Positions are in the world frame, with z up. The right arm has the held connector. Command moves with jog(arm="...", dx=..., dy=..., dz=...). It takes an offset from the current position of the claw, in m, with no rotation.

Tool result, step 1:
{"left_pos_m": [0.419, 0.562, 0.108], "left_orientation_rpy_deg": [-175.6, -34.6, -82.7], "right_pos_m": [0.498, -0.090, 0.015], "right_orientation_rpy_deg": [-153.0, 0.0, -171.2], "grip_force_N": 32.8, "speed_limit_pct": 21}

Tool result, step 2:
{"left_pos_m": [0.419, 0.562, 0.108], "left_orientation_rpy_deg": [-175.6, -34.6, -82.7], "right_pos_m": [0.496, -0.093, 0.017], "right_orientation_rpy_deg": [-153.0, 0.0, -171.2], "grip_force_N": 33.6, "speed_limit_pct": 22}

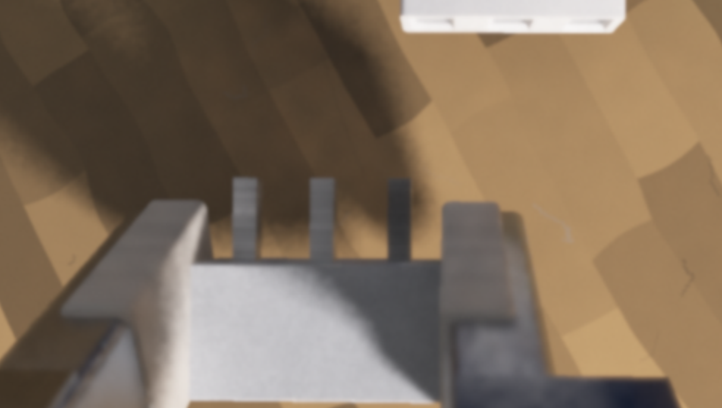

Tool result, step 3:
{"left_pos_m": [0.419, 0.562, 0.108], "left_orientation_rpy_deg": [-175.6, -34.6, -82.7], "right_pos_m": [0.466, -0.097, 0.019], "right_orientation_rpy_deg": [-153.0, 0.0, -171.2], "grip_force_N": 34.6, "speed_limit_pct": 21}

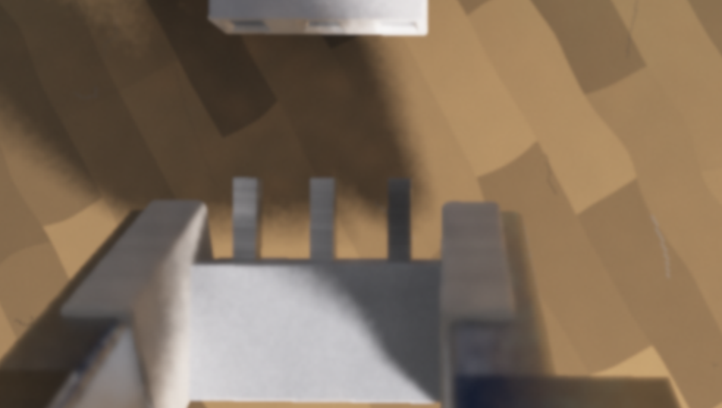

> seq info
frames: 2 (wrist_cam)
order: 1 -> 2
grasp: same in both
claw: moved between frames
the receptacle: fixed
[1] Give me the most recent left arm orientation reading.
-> [-175.6, -34.6, -82.7]
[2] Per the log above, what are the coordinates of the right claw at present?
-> [0.466, -0.097, 0.019]
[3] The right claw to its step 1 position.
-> jog(arm="right", dx=0.032, dy=0.007, dz=-0.004)
